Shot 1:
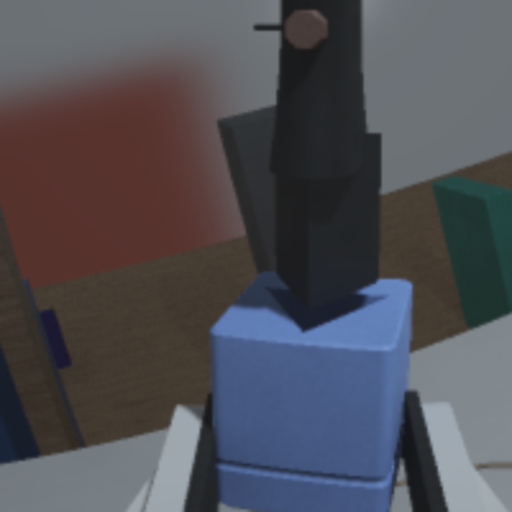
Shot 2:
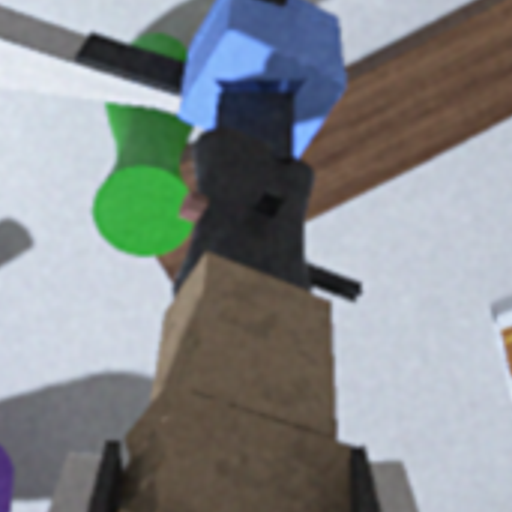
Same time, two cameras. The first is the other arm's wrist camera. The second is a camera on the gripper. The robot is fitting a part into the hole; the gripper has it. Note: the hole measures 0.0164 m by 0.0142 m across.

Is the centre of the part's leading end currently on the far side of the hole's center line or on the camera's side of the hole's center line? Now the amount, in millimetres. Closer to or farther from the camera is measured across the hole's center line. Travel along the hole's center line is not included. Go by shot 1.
1 mm to the camera's side

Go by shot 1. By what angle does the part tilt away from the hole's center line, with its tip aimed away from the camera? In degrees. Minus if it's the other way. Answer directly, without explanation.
0

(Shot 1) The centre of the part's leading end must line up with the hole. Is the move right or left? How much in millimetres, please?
0 mm
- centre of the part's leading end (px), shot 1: (320, 289)
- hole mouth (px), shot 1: (319, 304)
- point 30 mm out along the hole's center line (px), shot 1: (322, 66)
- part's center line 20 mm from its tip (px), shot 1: (322, 131)
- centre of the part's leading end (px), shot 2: (256, 108)
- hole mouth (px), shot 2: (261, 101)
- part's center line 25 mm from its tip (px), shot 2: (252, 199)
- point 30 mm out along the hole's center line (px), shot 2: (256, 211)
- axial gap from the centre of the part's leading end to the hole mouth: 2 mm
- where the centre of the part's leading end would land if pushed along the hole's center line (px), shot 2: (257, 101)
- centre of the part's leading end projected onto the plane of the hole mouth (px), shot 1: (320, 306)
